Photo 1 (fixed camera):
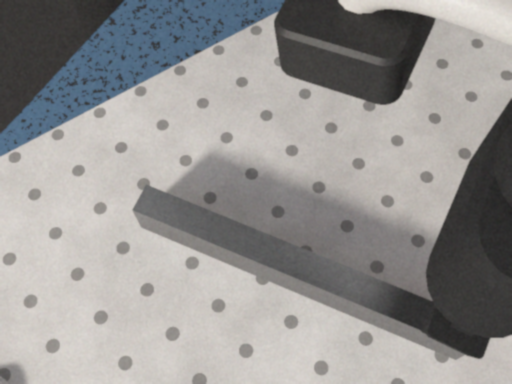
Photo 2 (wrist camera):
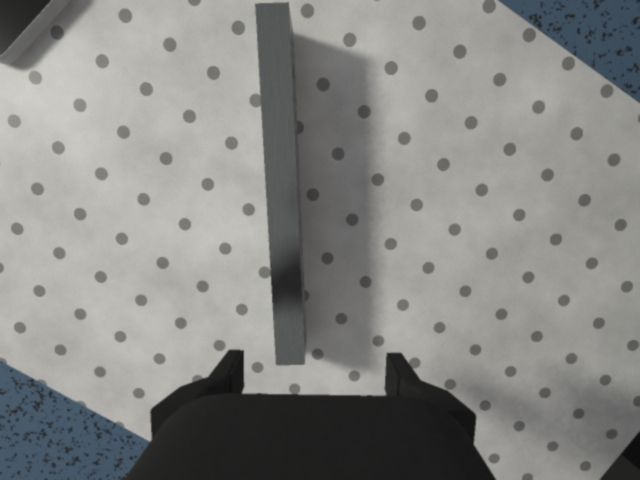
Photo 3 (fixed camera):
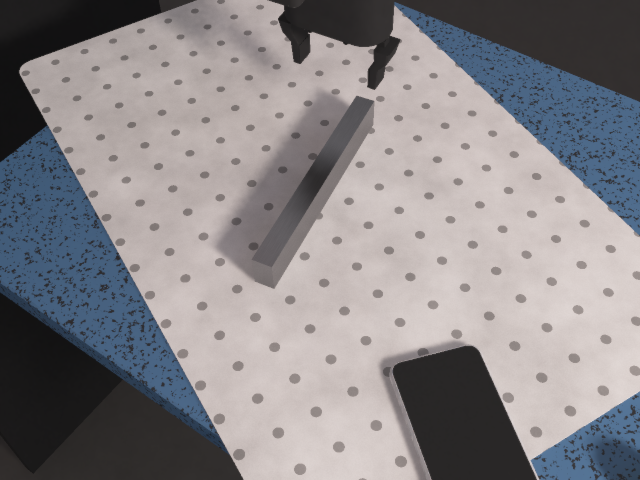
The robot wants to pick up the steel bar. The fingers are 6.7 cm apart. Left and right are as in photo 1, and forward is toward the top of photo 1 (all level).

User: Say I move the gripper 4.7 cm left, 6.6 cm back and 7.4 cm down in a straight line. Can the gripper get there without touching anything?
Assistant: No
